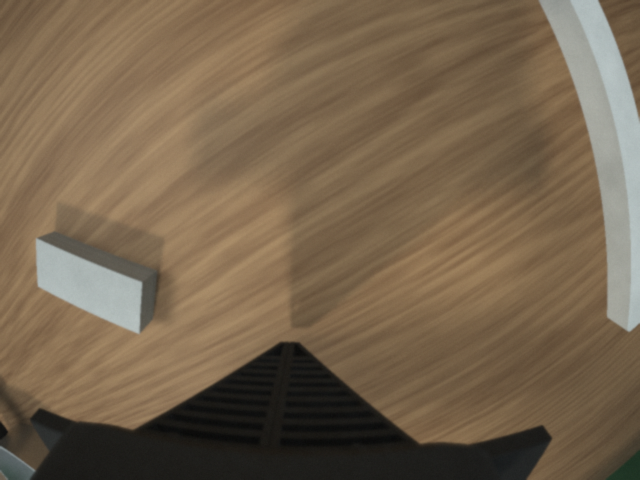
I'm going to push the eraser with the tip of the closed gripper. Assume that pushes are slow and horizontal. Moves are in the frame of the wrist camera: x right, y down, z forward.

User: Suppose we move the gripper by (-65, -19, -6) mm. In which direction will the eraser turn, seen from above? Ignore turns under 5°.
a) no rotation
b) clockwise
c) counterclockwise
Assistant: a
